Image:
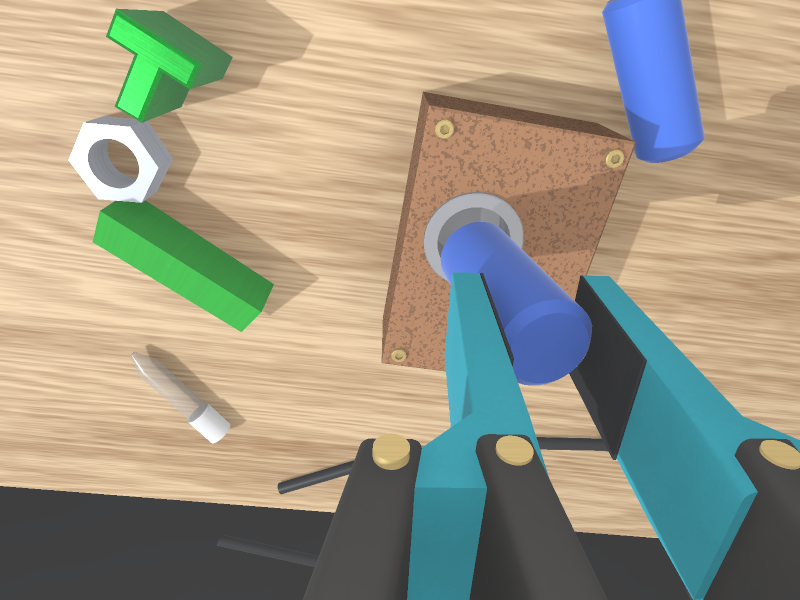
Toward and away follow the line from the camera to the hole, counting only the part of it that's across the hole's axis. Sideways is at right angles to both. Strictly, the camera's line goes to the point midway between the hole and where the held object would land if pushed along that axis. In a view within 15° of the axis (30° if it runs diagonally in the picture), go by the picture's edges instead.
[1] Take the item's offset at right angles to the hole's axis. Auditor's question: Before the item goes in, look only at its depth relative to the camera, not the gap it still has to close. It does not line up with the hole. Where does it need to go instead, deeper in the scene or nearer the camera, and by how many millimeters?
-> Deeper in the scene, 2.3 mm
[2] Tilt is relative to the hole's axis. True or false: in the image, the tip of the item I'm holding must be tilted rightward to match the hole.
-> True
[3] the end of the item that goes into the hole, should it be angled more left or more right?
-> right
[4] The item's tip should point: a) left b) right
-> b
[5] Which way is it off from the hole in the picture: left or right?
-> Left
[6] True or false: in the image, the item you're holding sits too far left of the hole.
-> True
